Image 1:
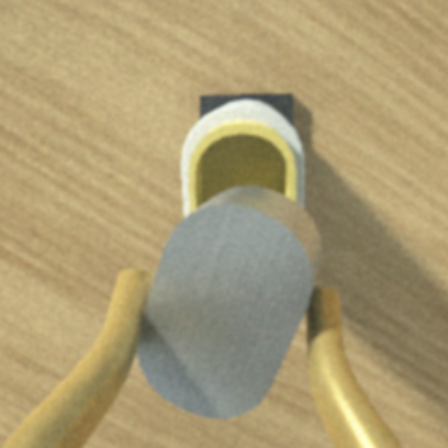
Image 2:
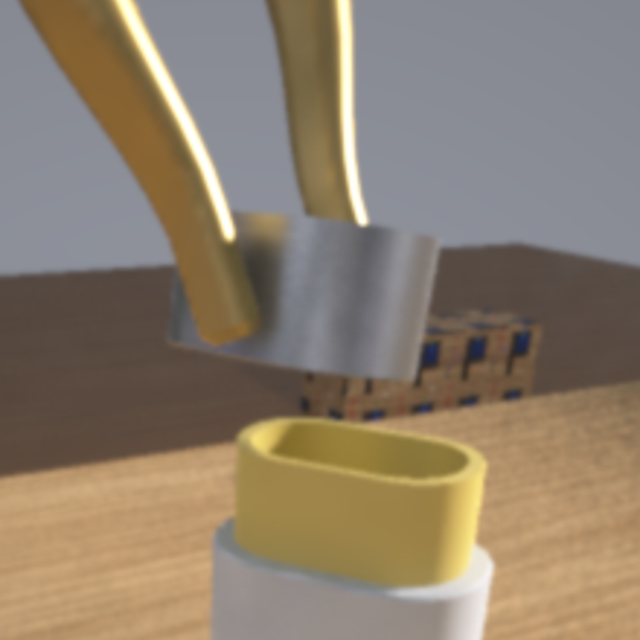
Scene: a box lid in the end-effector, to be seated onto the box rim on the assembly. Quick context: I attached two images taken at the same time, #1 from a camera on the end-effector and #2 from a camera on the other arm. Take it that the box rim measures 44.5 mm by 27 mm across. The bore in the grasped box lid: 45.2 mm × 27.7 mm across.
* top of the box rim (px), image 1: (242, 210)
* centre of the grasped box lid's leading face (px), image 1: (241, 284)
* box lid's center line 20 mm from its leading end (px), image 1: (221, 315)
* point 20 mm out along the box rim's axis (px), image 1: (241, 229)
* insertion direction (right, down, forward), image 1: [-0.08, -0.36, 0.93]
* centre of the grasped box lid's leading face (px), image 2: (286, 360)
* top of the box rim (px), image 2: (358, 448)
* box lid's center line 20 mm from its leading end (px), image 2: (303, 240)
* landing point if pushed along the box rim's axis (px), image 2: (282, 434)
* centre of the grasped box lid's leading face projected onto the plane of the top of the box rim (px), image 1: (242, 267)
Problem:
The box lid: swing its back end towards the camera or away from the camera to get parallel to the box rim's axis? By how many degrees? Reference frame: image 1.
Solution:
towards, 0.1 deg
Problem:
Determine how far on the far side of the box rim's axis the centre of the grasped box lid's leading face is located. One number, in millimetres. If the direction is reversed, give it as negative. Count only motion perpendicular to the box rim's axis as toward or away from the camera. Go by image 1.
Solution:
15.1
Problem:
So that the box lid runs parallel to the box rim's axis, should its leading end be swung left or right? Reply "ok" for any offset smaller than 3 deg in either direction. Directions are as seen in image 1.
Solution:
left
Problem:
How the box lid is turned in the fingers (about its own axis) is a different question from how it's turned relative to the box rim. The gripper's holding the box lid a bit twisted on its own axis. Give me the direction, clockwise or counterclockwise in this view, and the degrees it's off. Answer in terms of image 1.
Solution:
Clockwise, 14.8°
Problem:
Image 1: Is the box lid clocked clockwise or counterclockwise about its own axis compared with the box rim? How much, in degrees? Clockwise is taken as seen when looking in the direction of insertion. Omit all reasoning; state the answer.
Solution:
clockwise, 22.3 deg
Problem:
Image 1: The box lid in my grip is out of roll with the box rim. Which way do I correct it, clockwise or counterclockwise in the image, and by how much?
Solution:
Counterclockwise, by 22.3°.
